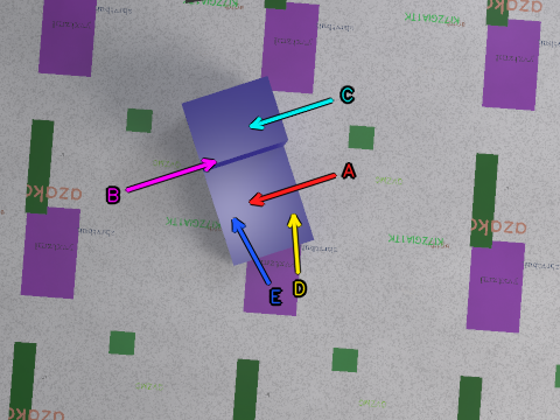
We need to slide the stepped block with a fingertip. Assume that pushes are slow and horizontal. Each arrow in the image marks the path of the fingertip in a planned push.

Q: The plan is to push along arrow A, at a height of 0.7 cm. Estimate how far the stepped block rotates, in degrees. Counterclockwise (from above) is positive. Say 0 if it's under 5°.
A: -36
